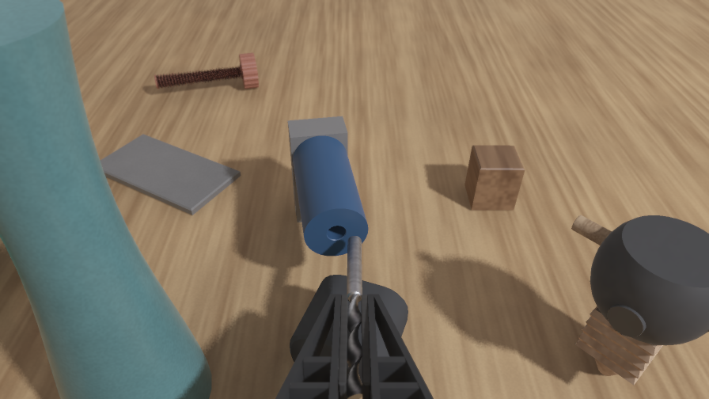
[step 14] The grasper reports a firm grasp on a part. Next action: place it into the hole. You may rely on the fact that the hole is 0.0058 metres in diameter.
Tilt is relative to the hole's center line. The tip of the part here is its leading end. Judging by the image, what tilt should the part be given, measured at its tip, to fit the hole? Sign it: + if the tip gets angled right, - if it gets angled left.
-9°

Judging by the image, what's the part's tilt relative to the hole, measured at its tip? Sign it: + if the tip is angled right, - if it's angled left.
9°

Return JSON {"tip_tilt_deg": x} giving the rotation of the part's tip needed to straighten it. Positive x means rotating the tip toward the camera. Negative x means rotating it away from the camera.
{"tip_tilt_deg": 7}

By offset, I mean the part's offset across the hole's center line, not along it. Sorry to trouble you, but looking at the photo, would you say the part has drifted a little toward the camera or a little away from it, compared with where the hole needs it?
away

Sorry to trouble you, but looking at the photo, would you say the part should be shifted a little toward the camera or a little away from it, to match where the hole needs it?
toward

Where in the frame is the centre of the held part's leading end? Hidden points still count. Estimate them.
(354, 240)

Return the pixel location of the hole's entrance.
(336, 233)

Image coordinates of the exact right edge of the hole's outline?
(345, 231)

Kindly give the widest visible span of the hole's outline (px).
19 px

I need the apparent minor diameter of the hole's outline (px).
13 px

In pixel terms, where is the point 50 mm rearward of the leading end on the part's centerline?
(354, 379)

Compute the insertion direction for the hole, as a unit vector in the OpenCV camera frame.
[-0.18, -0.63, 0.75]

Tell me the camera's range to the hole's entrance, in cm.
16.1 cm

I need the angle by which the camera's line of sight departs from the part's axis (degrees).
39 degrees

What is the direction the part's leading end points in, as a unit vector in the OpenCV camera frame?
[0.00, -0.57, 0.82]

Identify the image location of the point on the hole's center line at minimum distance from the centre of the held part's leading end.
(338, 242)

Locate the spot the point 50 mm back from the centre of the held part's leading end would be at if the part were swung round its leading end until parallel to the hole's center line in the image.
(392, 388)

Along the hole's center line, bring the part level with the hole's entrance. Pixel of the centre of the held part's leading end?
(352, 231)

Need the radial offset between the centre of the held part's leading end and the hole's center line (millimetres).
5 mm
